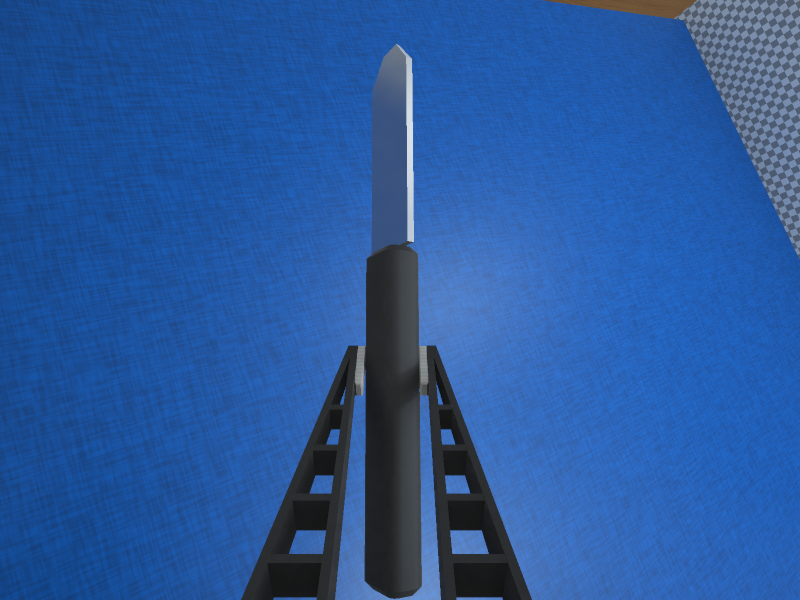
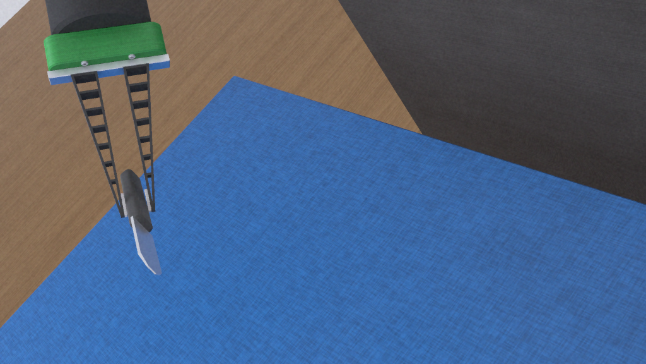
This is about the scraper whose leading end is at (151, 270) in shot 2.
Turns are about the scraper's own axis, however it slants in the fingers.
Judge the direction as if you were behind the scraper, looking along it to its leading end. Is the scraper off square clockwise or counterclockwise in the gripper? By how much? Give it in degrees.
31 degrees clockwise
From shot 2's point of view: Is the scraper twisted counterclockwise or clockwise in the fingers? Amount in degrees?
31 degrees counterclockwise
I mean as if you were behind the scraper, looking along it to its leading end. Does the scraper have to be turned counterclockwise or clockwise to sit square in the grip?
counterclockwise
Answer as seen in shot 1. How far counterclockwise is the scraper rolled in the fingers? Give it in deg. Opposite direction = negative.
-31
